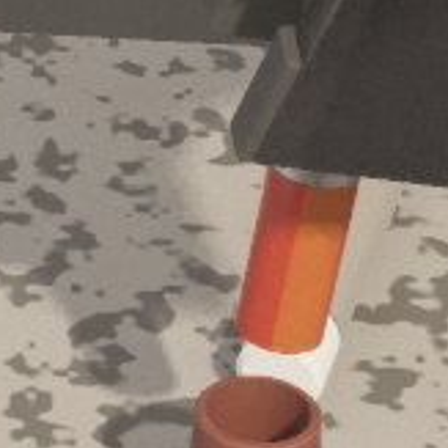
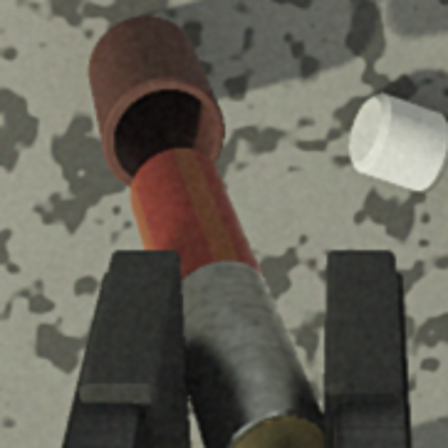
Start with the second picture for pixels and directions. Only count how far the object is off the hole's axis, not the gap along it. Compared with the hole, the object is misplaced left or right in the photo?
Left

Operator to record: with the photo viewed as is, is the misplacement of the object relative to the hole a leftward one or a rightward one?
Leftward

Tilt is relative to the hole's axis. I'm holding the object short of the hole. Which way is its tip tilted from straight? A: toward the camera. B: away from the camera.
A

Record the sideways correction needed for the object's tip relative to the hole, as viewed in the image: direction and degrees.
Right, 2°

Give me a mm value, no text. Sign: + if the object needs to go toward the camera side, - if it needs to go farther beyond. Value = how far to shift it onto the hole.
1

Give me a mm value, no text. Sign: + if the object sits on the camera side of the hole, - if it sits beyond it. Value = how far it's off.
-1

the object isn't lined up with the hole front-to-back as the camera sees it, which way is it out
back, away from the camera
